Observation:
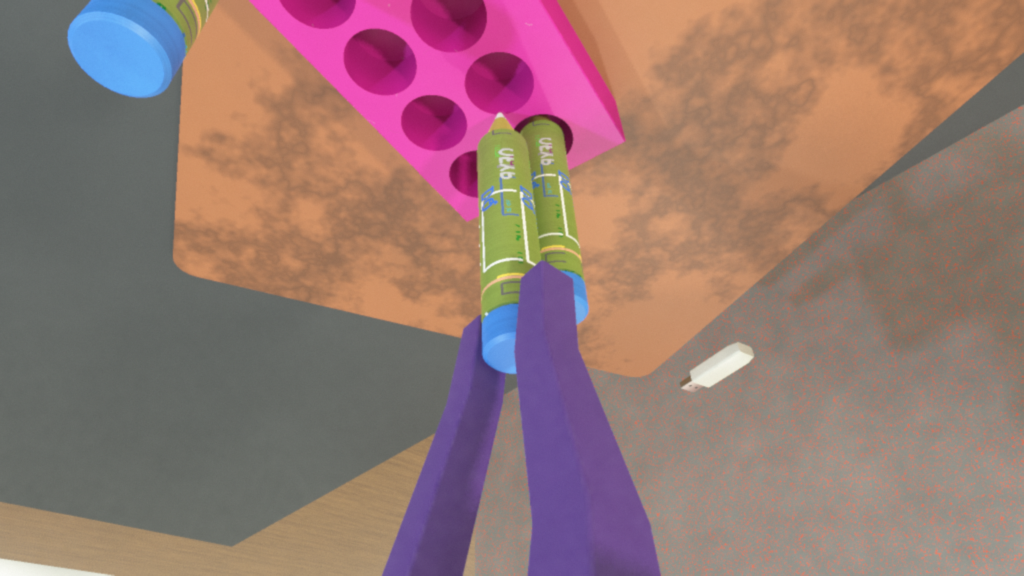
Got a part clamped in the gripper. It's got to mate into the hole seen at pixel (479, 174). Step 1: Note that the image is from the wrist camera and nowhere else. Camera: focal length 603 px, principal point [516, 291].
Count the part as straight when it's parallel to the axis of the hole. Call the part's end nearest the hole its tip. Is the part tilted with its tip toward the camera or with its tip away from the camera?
It's tilted 2° with its tip away from the camera.
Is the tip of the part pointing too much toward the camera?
No
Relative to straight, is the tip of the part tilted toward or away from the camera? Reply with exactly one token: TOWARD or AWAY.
AWAY
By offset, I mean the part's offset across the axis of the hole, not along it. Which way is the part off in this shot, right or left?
It's off to the right.
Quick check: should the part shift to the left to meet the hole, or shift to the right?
It should shift to the left.
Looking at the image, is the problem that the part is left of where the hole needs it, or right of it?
It's right of it.
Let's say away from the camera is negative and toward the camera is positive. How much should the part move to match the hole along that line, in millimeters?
-28 mm
